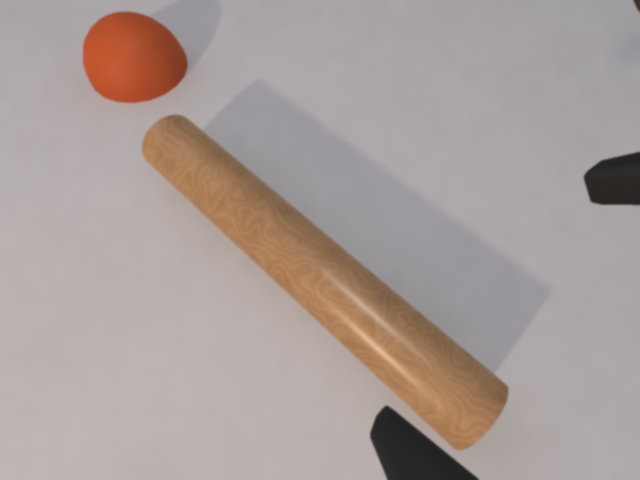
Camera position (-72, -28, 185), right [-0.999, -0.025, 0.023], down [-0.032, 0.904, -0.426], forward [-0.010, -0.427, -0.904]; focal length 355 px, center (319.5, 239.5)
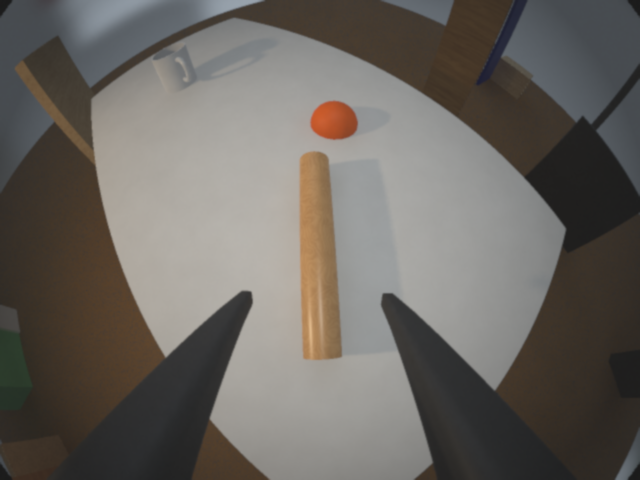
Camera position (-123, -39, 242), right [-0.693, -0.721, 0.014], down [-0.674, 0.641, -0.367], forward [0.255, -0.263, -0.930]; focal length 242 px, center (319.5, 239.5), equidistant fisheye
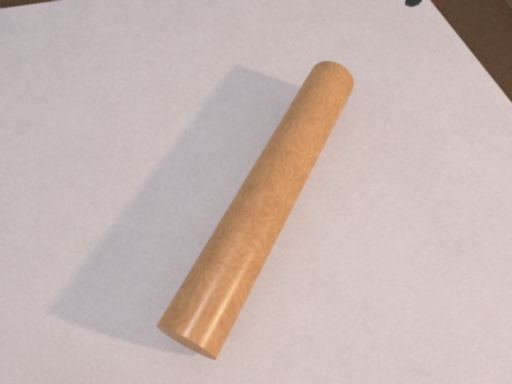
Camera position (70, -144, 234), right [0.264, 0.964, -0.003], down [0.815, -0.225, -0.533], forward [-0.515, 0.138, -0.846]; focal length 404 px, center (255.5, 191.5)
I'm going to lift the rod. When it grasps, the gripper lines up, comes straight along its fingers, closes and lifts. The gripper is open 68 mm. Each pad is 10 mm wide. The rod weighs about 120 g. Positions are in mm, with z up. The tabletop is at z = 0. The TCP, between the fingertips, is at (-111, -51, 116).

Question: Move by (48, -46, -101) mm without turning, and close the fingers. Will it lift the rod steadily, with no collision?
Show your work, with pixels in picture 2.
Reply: Open fingertips: (283, 245) and (351, 246)
Their height above the table: 15 mm
Way in: clear.
The fingers overlap it by 29 mm from their tips.
Width at the pads: 35 mm
Once gripped, the pads press on it head-on.
Weight: about 120 g
Center of mass: (317, 245)
The pads can hold that.
Answer: Yes.
